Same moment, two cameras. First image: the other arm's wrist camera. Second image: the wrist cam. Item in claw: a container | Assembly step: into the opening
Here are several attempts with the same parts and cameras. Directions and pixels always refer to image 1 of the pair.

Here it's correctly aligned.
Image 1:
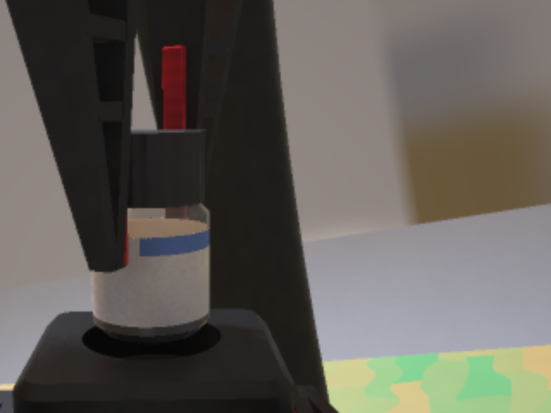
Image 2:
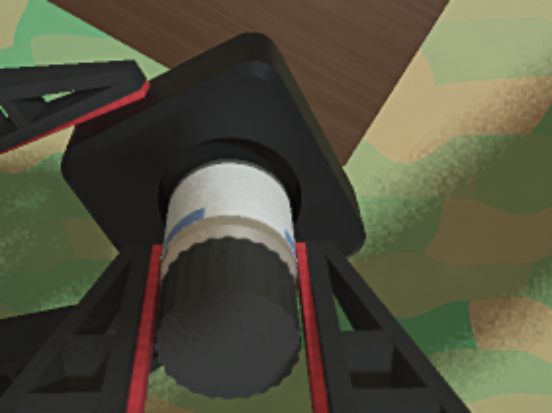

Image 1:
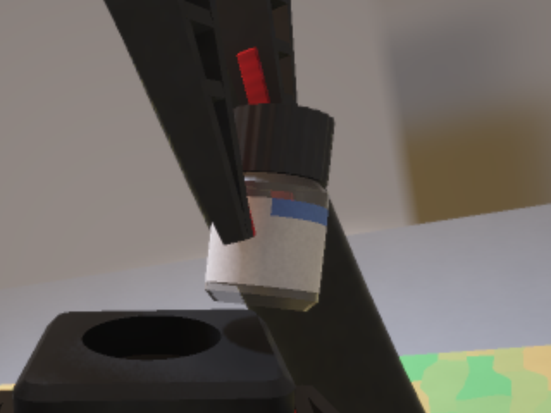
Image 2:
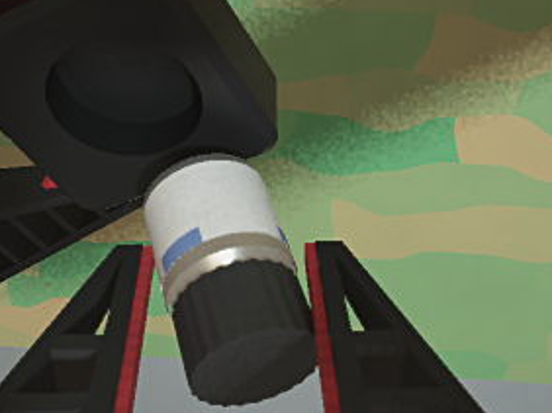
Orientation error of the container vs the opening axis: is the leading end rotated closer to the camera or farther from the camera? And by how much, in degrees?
closer, 16°
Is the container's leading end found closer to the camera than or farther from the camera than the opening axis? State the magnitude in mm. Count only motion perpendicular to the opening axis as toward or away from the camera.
farther, 4.3 mm
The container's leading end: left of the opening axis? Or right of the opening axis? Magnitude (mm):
right, 20.4 mm
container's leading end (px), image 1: (259, 306)
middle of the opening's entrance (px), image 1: (151, 335)
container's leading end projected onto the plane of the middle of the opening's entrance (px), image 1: (258, 328)
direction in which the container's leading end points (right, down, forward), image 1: [-0.11, 0.99, 0.00]

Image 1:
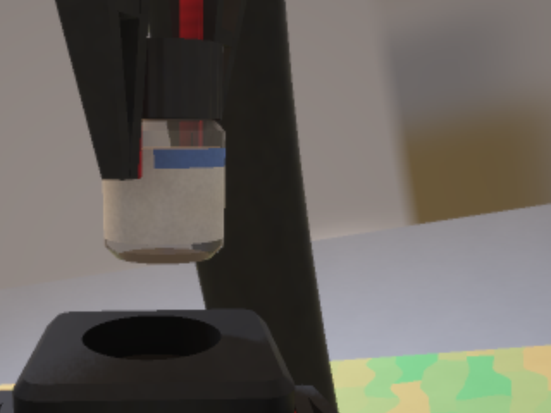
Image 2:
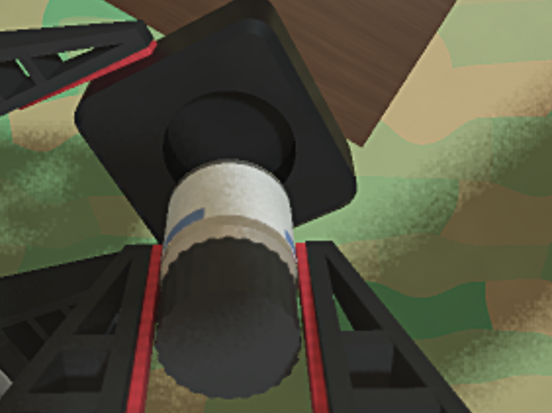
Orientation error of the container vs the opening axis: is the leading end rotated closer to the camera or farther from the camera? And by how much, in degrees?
closer, 2°
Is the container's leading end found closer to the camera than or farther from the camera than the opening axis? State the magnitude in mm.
closer, 0.5 mm
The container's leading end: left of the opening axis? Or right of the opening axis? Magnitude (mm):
right, 2.6 mm
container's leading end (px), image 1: (163, 255)
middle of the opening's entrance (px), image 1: (151, 335)
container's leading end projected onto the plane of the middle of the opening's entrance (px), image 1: (165, 336)
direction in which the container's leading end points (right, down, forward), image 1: [0.00, 0.97, 0.23]

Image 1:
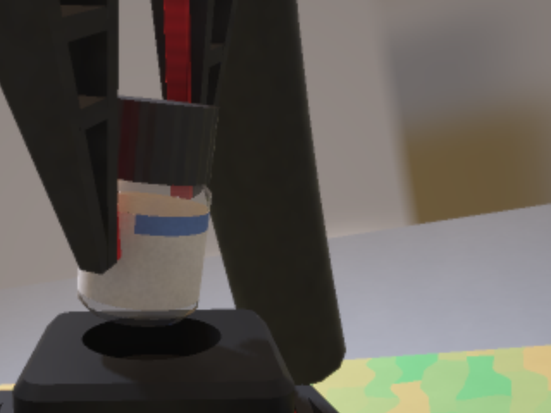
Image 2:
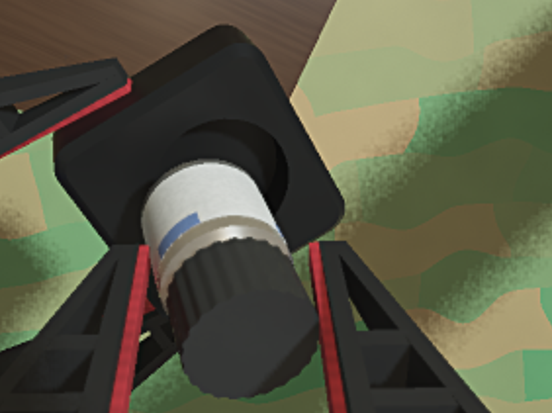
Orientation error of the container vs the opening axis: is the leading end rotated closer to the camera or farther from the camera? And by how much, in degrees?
farther, 3°
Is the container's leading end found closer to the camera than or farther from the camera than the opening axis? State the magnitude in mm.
closer, 5.2 mm
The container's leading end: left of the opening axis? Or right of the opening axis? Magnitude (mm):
left, 2.6 mm
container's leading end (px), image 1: (136, 309)
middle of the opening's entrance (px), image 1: (151, 335)
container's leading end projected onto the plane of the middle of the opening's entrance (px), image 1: (137, 345)
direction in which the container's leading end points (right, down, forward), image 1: [-0.10, 0.95, 0.30]

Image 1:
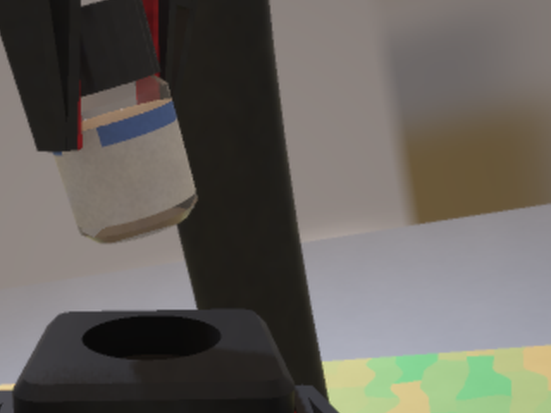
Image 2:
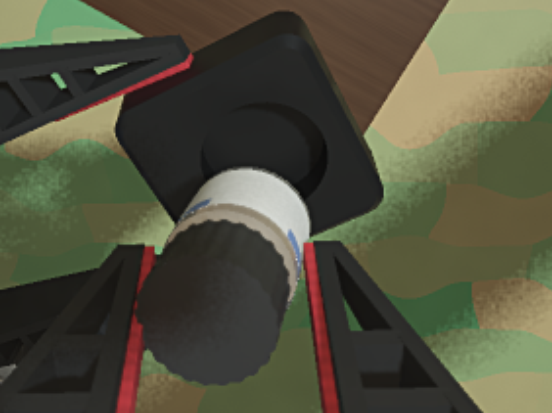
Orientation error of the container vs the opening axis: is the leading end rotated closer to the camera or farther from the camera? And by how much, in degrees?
farther, 5°
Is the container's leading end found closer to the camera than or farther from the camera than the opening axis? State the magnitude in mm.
closer, 2.6 mm
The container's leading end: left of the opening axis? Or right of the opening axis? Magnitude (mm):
left, 1.4 mm
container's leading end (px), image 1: (141, 224)
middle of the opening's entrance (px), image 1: (151, 335)
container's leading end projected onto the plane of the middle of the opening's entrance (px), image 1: (144, 340)
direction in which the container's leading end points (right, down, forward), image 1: [0.27, 0.90, 0.34]

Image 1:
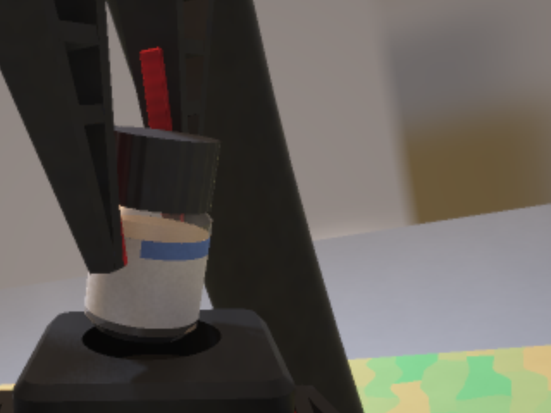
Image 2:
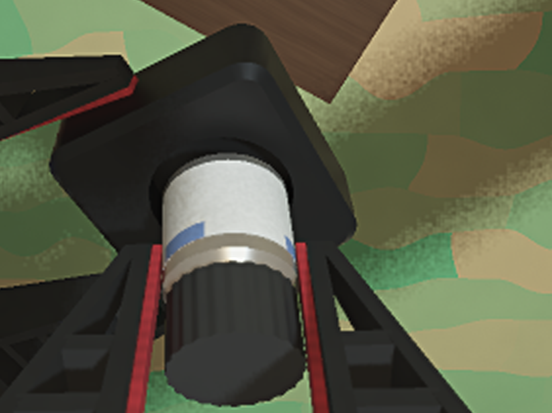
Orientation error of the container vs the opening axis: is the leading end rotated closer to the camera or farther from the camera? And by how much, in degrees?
farther, 3°
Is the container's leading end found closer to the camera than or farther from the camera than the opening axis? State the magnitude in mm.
farther, 1.9 mm
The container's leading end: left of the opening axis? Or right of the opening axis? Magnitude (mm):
left, 2.1 mm
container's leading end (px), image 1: (140, 325)
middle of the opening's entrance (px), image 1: (151, 335)
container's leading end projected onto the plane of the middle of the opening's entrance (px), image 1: (140, 332)
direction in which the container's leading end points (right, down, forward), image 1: [-0.12, 0.95, 0.30]
